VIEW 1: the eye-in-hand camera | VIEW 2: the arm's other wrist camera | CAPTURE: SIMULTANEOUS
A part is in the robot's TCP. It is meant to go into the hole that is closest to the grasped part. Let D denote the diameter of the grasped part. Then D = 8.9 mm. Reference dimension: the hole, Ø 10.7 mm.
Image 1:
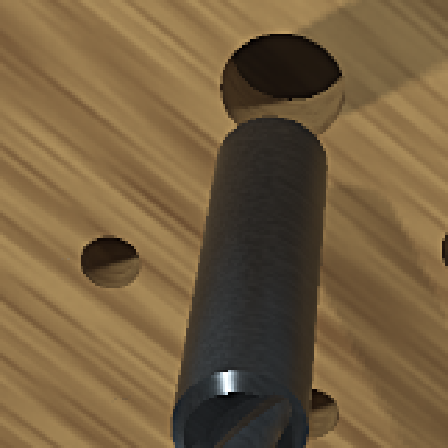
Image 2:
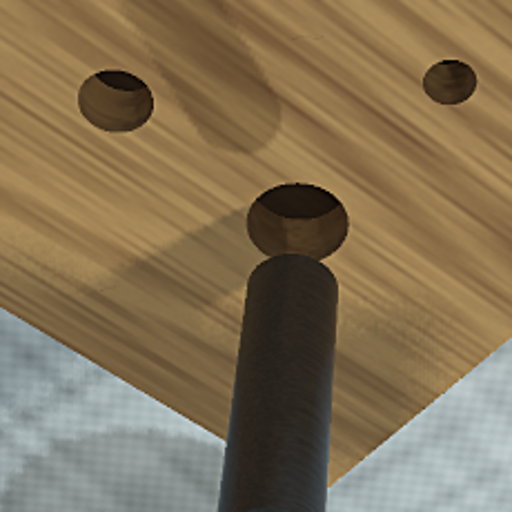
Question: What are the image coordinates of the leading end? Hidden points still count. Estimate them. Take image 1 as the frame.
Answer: (272, 159)

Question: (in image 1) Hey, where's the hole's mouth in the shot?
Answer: (282, 89)

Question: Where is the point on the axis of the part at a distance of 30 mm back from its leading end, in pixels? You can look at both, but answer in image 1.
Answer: (242, 408)

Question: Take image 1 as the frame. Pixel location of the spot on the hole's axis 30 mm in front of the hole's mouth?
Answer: (246, 304)

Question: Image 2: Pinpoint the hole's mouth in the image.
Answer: (297, 224)

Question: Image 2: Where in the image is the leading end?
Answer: (293, 283)

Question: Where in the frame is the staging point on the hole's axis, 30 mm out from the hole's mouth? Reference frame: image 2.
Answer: (284, 440)

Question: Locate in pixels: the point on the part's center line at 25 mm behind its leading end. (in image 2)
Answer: (274, 479)

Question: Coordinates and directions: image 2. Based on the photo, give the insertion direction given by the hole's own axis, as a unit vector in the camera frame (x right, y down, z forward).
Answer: [-0.02, -0.51, 0.86]

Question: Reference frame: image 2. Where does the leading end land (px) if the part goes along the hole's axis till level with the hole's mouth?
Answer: (297, 219)

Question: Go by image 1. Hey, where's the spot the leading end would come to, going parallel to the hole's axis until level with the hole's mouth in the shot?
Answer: (283, 96)

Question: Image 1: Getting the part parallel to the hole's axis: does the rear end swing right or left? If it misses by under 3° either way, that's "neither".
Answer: neither

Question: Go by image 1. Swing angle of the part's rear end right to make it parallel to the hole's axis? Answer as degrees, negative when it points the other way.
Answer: -1

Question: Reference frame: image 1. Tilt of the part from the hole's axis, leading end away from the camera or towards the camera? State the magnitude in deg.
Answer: 0°

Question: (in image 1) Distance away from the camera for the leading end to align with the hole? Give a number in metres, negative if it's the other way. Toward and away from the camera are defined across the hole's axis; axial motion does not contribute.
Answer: -0.001

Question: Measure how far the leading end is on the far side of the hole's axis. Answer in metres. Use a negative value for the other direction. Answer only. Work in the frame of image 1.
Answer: 0.001
